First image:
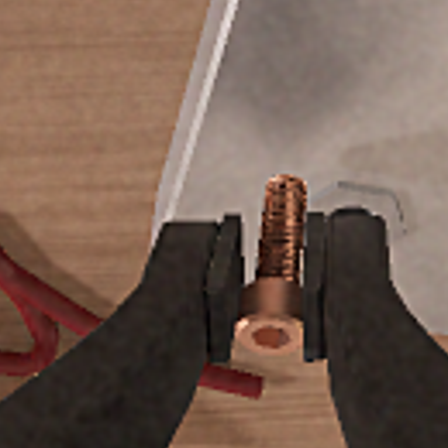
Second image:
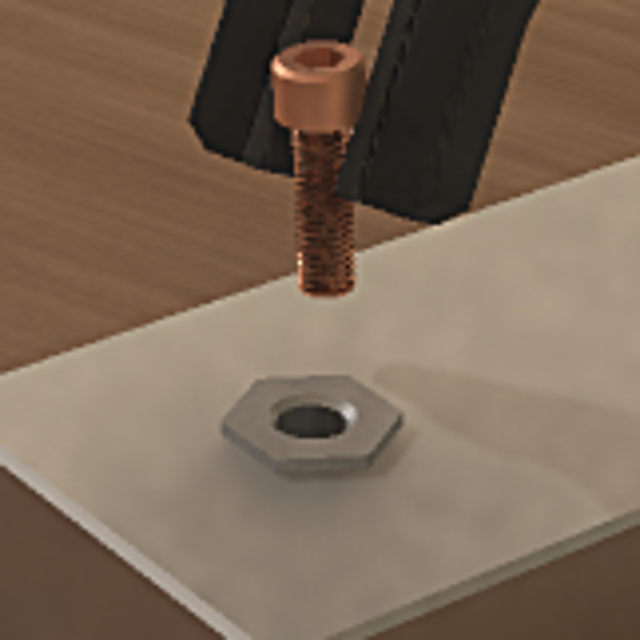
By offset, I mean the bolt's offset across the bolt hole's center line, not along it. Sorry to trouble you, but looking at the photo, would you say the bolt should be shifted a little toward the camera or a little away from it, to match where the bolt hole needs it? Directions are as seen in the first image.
away
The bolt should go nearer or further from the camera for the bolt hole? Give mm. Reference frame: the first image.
Further, 12.0 mm.
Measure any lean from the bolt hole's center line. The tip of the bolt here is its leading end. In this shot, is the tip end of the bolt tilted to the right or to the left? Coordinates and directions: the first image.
It's tilted to the right.
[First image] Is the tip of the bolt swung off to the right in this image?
Yes.
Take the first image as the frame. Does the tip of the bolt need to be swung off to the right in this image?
No.
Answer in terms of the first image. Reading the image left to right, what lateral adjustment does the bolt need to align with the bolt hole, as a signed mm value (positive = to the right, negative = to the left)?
+7.8 mm
